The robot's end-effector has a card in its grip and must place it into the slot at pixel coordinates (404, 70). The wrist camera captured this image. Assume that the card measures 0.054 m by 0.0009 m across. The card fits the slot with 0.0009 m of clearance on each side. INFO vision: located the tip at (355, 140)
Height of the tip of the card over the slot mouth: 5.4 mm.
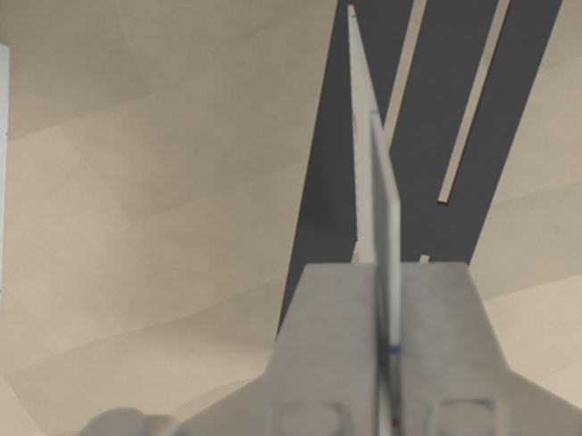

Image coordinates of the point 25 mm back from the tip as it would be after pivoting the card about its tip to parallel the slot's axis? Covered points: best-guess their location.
(355, 184)
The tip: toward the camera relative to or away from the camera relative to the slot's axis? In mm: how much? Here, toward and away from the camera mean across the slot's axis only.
12 mm away
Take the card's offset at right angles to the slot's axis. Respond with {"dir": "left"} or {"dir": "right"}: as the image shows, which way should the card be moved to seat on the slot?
{"dir": "right"}
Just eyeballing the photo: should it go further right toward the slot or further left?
It should go further right.
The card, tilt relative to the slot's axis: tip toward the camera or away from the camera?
toward
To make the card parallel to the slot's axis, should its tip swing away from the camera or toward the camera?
away
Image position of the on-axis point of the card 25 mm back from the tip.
(362, 189)
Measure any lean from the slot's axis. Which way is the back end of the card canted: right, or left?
It's canted right.
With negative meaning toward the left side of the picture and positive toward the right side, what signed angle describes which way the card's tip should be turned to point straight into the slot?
+3°
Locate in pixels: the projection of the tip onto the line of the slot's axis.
(405, 76)
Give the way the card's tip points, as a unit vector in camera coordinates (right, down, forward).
[-0.11, -0.59, 0.80]
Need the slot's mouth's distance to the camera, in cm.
14.8 cm
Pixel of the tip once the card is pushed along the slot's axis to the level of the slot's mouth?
(355, 133)
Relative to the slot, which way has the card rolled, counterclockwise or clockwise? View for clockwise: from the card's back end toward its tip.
counterclockwise
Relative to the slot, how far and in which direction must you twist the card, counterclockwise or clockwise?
Twist it 14° clockwise.
